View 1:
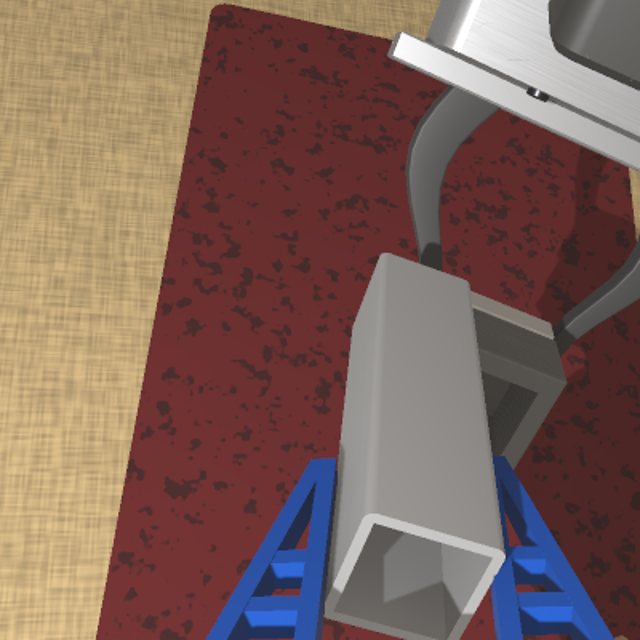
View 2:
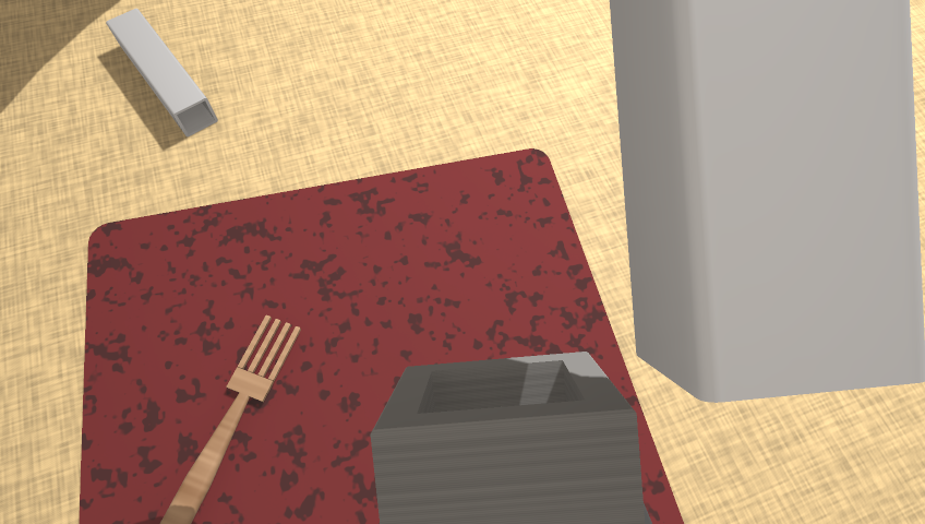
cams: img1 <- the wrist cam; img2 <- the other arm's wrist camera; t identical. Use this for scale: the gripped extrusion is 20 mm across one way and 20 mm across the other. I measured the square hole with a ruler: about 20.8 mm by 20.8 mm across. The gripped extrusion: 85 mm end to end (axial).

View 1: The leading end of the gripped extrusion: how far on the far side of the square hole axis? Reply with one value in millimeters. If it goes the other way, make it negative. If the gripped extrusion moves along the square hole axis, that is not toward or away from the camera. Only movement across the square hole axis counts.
-31.4
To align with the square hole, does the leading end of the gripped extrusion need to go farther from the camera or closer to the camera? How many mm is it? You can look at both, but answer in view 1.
farther, 31.4 mm
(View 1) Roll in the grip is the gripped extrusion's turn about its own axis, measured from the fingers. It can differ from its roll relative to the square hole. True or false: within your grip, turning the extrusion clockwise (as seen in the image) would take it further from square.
True
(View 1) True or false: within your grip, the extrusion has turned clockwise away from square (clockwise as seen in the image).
True
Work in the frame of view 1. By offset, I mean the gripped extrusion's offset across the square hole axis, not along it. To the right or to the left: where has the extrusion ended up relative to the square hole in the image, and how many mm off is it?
To the left, 13.6 mm
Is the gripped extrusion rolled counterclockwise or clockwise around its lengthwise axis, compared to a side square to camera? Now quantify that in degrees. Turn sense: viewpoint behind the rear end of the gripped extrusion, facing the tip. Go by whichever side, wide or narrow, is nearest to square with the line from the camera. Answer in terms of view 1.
clockwise, 21°
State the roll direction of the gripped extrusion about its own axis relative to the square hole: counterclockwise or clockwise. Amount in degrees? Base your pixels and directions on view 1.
counterclockwise, 3°
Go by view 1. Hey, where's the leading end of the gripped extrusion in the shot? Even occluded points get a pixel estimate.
(410, 307)
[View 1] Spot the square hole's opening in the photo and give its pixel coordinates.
(478, 412)
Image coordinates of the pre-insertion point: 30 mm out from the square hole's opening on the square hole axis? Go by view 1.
(487, 490)
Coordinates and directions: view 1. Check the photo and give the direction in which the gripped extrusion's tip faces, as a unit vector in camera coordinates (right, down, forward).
[0.00, -0.54, 0.84]
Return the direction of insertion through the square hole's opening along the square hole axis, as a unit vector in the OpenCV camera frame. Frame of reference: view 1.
[0.00, -0.54, 0.84]
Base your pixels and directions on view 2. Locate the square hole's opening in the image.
(498, 383)
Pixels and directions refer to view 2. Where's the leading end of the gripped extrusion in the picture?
(759, 364)
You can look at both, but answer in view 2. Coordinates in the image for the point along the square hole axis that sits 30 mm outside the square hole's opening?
(478, 170)
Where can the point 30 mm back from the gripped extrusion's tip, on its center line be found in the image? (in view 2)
(740, 68)
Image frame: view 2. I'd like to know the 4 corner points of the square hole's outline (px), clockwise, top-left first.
(431, 371), (562, 360), (585, 400), (416, 413)
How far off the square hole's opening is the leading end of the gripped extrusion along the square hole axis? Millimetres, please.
5.6 mm
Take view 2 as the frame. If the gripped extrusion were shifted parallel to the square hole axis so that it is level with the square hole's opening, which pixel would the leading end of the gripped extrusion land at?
(762, 418)
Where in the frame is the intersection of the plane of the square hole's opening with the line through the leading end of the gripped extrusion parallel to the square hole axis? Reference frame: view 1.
(410, 296)
